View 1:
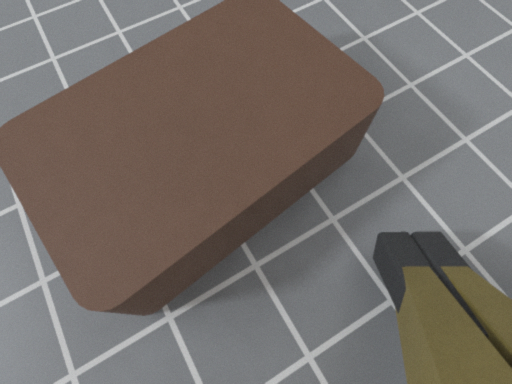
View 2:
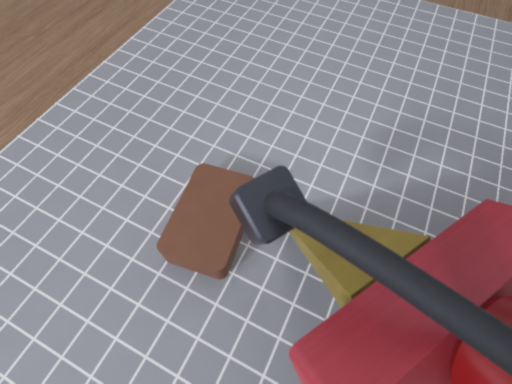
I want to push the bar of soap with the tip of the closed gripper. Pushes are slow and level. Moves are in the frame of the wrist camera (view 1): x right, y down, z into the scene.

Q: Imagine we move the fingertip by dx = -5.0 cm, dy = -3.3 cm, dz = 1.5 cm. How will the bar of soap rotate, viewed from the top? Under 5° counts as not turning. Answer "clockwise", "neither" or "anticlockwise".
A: anticlockwise

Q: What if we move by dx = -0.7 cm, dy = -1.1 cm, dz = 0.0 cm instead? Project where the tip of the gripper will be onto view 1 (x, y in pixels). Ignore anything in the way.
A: (382, 206)

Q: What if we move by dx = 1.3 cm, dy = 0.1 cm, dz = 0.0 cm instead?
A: (453, 249)
